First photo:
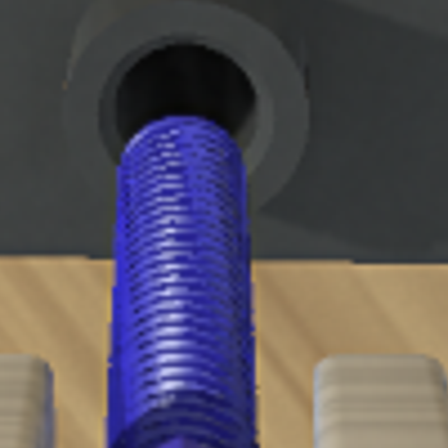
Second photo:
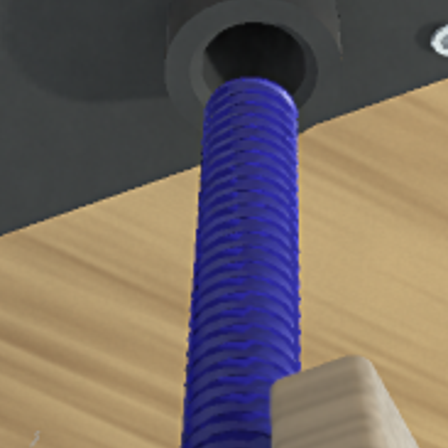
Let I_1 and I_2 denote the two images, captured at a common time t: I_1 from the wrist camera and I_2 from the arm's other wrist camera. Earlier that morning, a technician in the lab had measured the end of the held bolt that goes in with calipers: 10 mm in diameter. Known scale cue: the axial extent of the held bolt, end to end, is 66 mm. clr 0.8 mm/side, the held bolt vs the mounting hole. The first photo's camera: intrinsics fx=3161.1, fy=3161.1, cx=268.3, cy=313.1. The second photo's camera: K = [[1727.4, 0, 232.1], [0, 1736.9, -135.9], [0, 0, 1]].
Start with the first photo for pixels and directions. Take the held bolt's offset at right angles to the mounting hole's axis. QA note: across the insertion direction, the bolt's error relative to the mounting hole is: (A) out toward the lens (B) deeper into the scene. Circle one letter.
B
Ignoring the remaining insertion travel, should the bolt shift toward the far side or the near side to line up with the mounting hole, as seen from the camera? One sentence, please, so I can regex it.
It should shift toward the near side.
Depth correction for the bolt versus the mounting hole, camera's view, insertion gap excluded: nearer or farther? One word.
nearer
